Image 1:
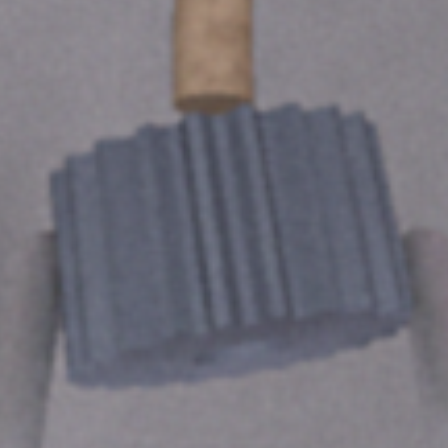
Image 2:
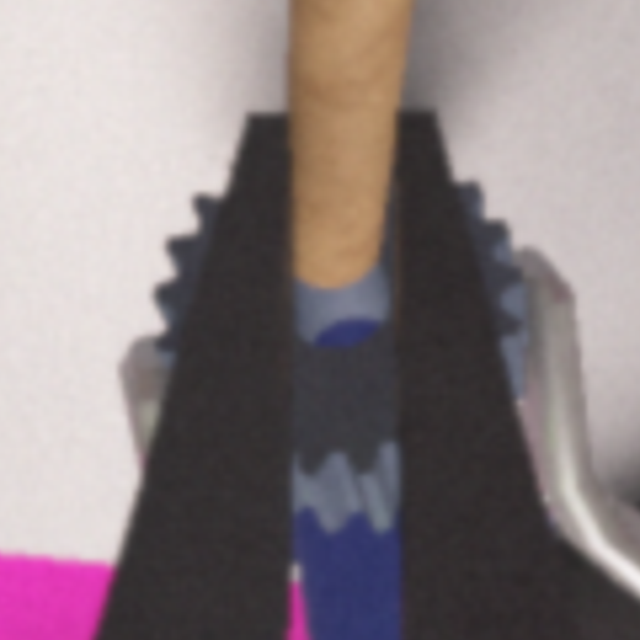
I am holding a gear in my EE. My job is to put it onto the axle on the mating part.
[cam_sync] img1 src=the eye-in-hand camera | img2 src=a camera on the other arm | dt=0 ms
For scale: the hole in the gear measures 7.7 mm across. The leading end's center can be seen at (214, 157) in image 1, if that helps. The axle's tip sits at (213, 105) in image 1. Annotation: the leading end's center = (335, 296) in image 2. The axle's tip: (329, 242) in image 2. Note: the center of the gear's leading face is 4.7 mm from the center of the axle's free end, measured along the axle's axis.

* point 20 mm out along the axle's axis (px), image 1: (213, 372)
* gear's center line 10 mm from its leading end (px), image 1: (234, 290)
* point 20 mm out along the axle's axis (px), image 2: (319, 354)
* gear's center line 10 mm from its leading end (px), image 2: (350, 344)
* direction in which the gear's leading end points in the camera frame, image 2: [-0.08, -0.37, -0.92]
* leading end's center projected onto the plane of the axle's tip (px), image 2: (338, 267)
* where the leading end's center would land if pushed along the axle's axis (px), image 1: (214, 97)

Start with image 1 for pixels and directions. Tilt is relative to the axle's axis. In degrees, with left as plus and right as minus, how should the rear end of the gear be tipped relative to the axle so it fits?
+8.8°

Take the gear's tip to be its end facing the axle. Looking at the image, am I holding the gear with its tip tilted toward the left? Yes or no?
Yes

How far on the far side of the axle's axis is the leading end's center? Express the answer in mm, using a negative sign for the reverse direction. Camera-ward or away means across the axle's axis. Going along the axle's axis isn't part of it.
-2.0

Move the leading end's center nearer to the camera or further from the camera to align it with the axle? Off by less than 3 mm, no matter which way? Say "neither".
neither
